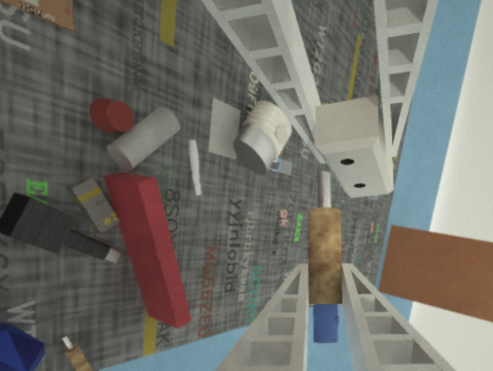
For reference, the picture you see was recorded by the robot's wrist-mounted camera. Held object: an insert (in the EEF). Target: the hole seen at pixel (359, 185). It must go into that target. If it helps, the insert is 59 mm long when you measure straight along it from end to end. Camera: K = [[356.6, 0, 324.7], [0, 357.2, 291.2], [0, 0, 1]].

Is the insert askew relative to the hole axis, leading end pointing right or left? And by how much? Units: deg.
0.2° left

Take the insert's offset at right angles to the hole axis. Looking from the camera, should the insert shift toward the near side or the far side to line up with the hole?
Far side

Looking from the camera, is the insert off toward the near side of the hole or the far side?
Near side
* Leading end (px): (324, 173)
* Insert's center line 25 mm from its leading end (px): (324, 244)
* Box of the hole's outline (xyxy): [354, 183, 365, 187]
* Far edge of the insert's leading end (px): (324, 176)
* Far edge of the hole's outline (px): (359, 187)
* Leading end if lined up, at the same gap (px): (359, 197)
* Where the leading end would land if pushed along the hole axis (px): (323, 159)
